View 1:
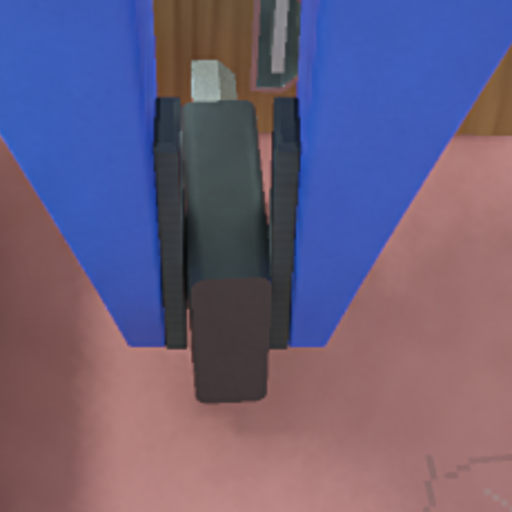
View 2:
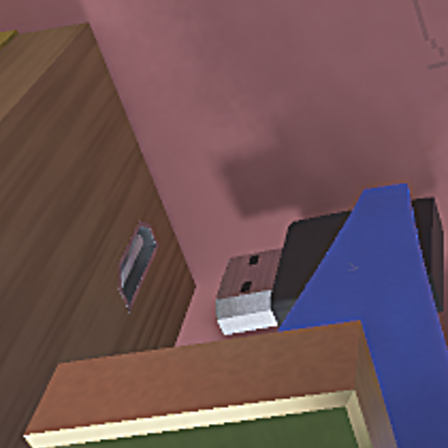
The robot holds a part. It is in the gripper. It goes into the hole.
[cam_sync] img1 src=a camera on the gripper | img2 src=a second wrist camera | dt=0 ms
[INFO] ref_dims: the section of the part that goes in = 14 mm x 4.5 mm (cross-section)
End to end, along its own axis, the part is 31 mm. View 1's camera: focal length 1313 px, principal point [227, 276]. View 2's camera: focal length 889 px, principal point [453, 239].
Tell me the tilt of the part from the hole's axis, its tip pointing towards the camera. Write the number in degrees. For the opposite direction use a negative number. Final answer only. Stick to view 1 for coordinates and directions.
-1
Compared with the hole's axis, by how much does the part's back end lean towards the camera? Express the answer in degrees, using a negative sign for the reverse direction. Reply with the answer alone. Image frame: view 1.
1
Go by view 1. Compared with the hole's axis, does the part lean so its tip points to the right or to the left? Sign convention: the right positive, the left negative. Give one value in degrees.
-3
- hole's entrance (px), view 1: [280, 41]
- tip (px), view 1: [213, 107]
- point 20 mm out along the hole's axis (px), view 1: [284, 175]
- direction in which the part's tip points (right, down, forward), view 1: [-0.06, -0.78, 0.62]
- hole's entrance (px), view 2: [136, 259]
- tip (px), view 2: [227, 290]
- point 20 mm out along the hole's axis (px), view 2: [277, 238]
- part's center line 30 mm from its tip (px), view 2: [431, 252]
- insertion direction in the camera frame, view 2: [-0.99, 0.15, 0.07]
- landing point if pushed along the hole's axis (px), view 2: [154, 301]
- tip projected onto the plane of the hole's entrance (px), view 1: [214, 39]
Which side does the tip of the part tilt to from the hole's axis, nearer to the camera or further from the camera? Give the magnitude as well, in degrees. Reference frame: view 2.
further, 3 degrees
